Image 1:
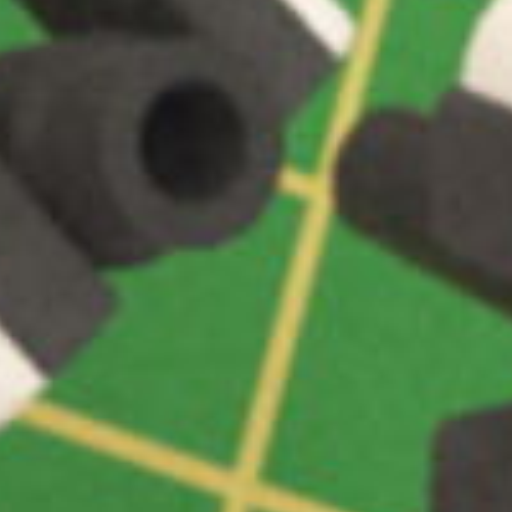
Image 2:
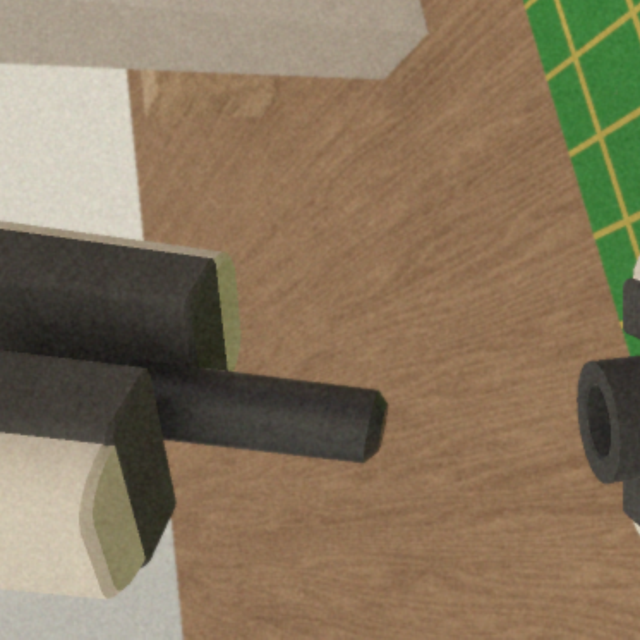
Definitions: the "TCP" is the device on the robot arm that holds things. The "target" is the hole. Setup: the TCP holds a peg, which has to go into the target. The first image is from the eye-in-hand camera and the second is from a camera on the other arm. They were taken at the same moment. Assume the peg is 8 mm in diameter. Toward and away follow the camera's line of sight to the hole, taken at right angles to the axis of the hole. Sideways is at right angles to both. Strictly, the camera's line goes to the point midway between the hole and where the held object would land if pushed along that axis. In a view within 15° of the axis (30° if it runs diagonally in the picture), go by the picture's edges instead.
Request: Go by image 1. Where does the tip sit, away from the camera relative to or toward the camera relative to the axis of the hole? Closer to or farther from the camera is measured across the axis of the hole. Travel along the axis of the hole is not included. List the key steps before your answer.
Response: Image 1: tip at [374, 165], hole at [195, 142]
Image 2: tip at [383, 427], hole at [596, 420]
Let g be the gap along the axis, d the offset away from image 1's camera, and s the offset downward in image 1
s ≈ 2.2 mm
In image 1 it looks 10.6 mm out along the axis: 0.45 g + 0.89 d - 0.01 s = 10.6
In image 2 it looks 25.0 mm out along the axis: 0.94 g + 0.31 d + 0.15 s = 25.0
Solving: g = 26.8 mm, d = -1.6 mm
Final answer: toward

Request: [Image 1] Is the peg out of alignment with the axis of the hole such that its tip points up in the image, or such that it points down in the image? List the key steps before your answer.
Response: Tip at [374, 165]
10 mm back along its center line: [472, 214]
If it were straight, that would be at [467, 161]
The difference has a component of 53.3 px down in the image
At about 18.79 px/mm, that's 53.3 / 18.79 = 2.8 mm
Its back end leans asin(2.8 / 10) = 16° that way, so its tip points up in the image
Final answer: up
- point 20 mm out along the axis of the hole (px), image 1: [337, 131]
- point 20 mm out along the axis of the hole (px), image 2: [442, 443]
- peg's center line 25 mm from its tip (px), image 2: [164, 400]
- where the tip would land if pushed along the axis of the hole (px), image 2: [595, 398]
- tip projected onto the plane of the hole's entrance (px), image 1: [175, 175]

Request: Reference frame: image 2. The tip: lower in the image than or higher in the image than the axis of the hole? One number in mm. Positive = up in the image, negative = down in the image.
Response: 2.7

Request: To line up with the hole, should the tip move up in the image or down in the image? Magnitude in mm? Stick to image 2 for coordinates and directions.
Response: down, 2.7 mm
